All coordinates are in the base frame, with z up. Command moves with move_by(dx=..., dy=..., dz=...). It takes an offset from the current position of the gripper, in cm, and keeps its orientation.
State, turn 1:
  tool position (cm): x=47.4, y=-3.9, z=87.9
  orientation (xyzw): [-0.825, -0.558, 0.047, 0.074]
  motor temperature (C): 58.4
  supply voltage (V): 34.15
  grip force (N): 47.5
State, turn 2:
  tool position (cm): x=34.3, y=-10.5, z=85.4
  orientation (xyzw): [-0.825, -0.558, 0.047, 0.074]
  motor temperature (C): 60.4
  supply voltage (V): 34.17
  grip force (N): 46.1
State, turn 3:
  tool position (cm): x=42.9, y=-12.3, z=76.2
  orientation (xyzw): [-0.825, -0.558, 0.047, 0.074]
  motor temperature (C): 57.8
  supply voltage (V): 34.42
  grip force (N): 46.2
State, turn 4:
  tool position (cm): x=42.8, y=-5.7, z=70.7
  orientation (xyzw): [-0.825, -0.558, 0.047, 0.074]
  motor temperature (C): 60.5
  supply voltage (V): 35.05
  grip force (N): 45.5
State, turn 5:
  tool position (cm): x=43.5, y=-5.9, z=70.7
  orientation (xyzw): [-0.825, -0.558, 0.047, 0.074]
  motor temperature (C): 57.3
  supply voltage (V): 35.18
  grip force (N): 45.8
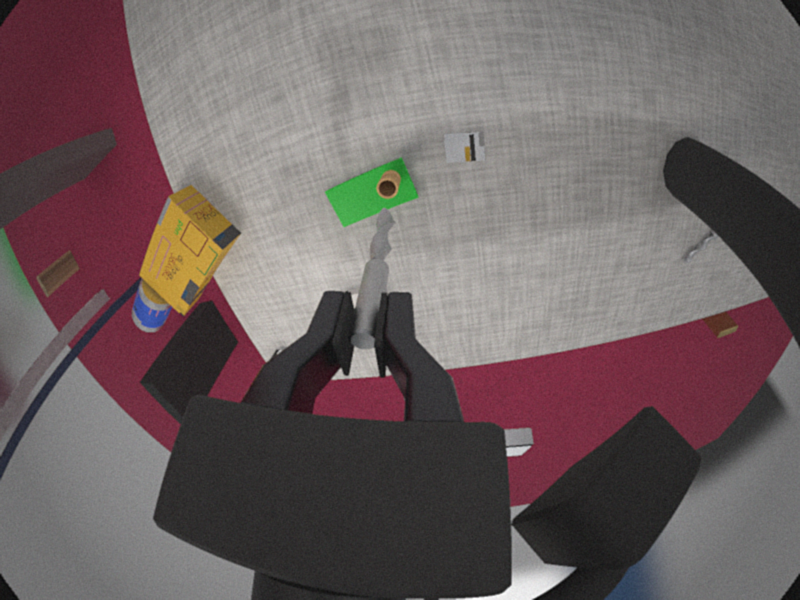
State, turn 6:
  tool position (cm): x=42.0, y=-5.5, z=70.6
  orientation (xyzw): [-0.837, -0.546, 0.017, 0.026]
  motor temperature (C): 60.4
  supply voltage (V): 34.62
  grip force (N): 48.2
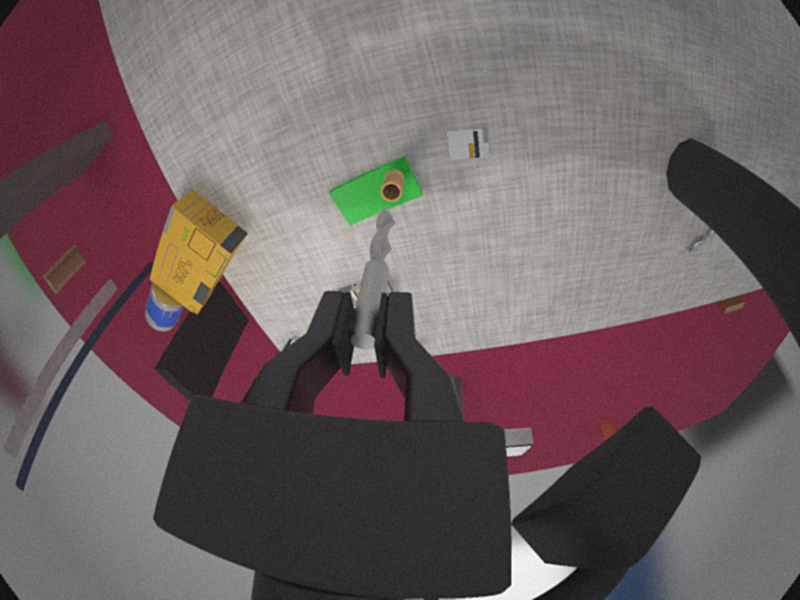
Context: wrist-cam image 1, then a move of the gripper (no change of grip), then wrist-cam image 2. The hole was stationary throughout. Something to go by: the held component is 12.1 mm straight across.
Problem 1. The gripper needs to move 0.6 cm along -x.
move_by(dx=-0.6, dy=0.0, dz=0.0)
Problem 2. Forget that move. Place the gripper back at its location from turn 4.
move_by(dx=0.8, dy=-0.2, dz=0.1)
